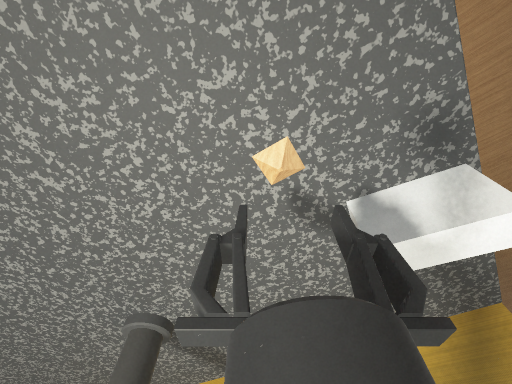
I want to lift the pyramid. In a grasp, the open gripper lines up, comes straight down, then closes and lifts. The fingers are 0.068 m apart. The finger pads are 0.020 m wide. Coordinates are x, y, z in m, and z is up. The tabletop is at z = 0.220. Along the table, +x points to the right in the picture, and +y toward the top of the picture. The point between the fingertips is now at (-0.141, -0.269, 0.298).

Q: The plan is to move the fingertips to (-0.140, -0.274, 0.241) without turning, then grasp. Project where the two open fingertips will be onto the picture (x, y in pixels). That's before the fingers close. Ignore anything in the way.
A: (250, 182) and (317, 182)

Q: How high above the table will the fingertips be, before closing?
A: 0.021 m

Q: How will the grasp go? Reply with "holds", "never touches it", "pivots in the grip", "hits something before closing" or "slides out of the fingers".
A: never touches it

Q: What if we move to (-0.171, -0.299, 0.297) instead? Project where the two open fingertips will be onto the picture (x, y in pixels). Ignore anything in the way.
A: (214, 239) and (291, 240)

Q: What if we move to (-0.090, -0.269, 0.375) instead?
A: (340, 310) and (469, 310)
